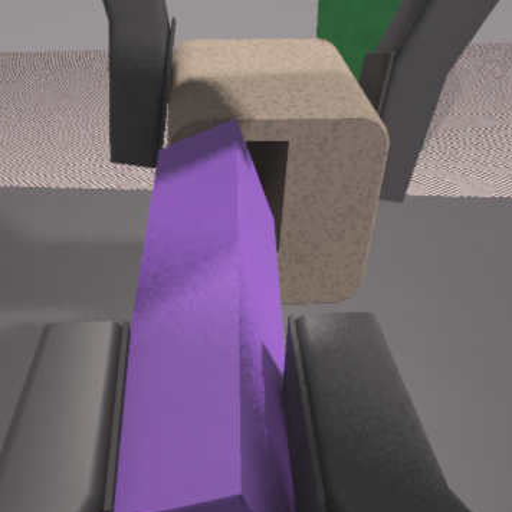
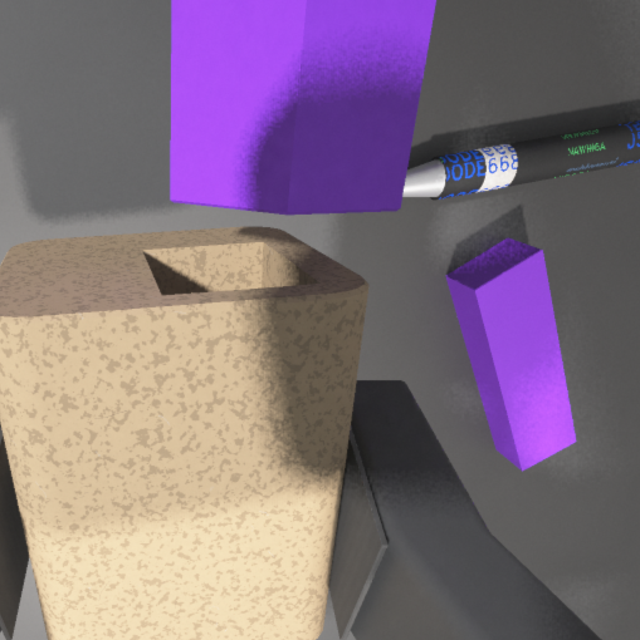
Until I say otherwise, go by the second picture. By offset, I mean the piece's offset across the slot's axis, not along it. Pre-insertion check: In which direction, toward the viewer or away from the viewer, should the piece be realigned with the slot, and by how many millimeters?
Away from the viewer, 4.6 mm

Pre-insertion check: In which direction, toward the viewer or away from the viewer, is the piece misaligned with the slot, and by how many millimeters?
Toward the viewer, 4.6 mm

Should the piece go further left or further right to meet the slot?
left

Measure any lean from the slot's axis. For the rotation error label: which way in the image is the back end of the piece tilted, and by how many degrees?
Right, 2.3°

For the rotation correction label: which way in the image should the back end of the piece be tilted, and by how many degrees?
Left, 2.3°

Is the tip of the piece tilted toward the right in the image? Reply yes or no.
no

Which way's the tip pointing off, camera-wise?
Toward the camera.

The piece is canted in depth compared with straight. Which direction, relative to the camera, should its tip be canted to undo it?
Away from the camera
